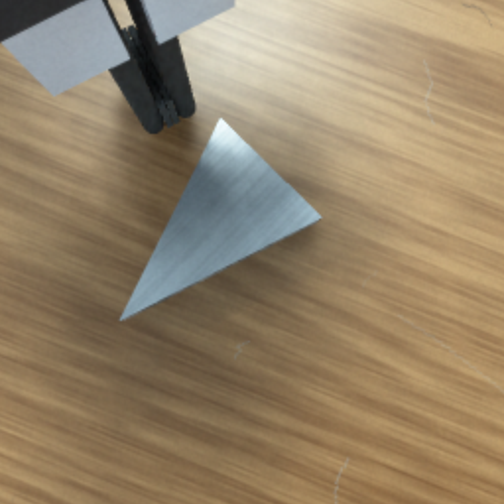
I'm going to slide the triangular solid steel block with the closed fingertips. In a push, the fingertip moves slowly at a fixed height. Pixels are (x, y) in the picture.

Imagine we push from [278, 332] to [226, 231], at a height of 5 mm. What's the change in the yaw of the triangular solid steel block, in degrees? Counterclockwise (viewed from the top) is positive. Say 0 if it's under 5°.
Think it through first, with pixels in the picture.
In the picture, it goes mostly up.
The center of mass is at [221, 221].
The push's line passes through the center of mass.
Pushing up, through the center of mass, slides it with almost no turn.
Answer: 0
